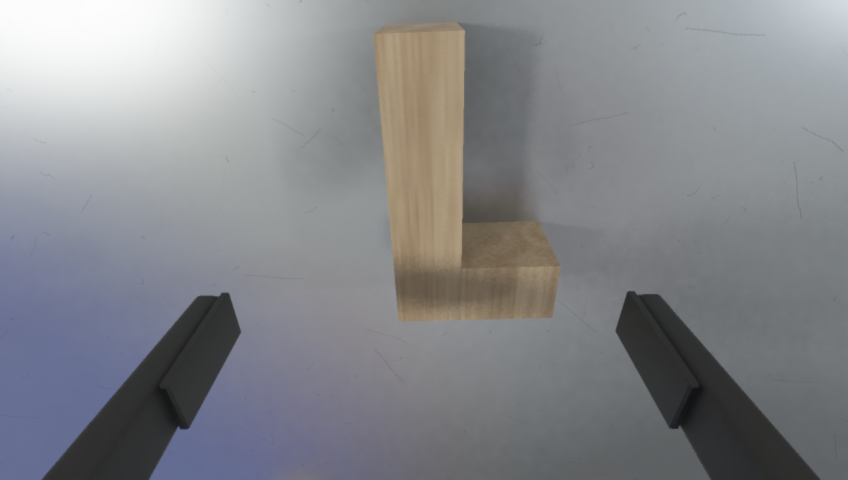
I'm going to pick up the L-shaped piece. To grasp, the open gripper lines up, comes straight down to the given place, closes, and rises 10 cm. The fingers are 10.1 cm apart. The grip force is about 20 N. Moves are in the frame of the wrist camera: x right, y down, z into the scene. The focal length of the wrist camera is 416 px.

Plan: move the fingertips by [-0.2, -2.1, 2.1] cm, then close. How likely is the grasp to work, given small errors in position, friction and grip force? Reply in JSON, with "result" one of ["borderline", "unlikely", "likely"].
{"result": "likely"}
